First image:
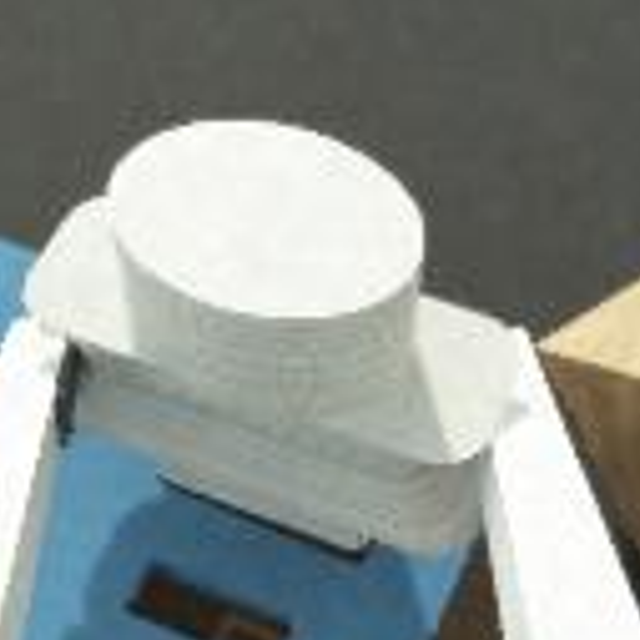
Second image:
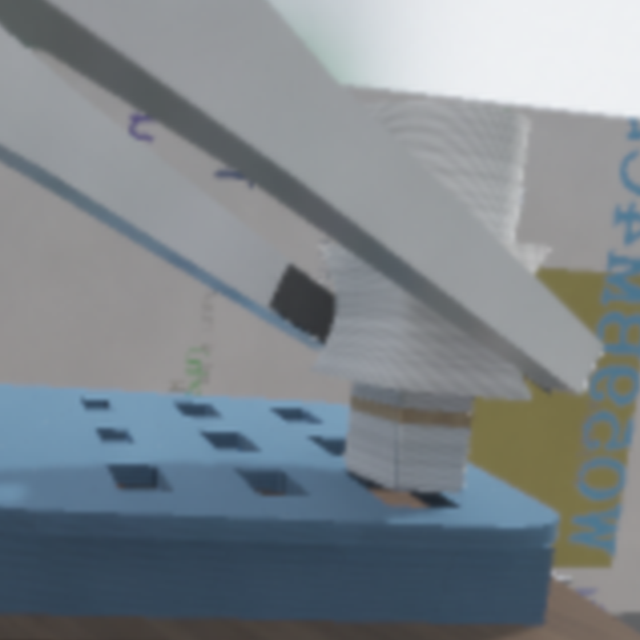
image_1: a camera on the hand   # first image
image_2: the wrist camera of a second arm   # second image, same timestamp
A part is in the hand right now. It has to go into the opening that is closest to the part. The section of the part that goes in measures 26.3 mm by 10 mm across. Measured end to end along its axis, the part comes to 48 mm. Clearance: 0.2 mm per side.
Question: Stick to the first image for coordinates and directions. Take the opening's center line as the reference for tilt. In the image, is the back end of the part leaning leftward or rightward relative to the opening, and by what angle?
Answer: Leftward, 3°
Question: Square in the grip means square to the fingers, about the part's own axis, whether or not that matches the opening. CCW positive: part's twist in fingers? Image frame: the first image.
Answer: -24°
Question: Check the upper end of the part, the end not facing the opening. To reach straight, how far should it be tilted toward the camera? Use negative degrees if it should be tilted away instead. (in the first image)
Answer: 3°
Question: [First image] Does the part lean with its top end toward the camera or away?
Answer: away
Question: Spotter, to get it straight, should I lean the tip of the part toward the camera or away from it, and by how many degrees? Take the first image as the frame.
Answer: Away from the camera, 3°
